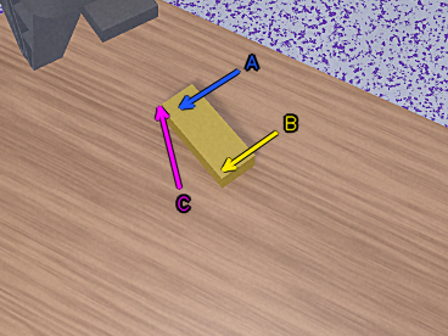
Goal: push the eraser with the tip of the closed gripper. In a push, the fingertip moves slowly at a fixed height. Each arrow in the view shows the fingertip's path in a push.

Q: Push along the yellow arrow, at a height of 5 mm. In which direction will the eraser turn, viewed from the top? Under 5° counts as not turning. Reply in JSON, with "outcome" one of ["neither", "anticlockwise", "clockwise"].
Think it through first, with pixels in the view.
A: The push goes from (276, 133) to (224, 169).
In the view, it goes mostly left.
The center of mass is at (206, 135).
The push's line passes below the center of mass.
Pushing left, below the center of mass, turns it clockwise.
Answer: {"outcome": "clockwise"}
